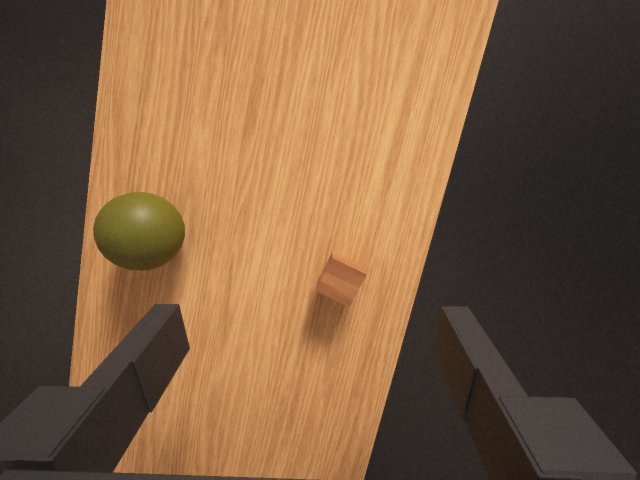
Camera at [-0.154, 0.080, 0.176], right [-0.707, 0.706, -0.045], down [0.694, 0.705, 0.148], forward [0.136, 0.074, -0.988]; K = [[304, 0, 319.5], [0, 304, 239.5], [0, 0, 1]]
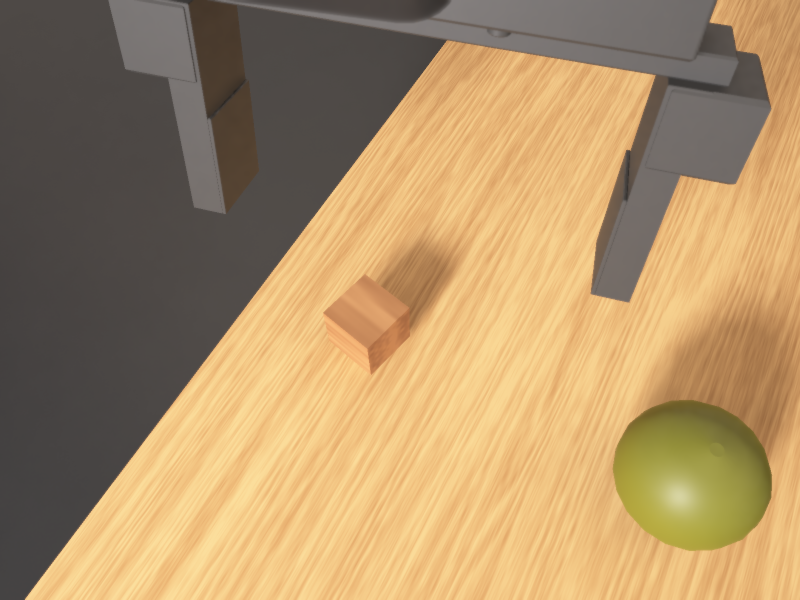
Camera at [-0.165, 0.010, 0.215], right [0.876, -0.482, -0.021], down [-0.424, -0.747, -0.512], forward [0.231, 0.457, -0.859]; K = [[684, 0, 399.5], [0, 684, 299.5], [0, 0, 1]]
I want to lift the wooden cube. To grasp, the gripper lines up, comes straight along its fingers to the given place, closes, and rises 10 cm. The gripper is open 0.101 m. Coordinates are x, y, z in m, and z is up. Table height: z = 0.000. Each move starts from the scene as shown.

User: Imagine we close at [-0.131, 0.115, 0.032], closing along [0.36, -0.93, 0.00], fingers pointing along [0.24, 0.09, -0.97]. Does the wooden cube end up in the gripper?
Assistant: No.

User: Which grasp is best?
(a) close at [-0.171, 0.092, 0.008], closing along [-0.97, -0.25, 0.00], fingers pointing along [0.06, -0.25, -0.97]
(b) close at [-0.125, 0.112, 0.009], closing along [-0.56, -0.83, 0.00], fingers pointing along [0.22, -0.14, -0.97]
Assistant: (b)
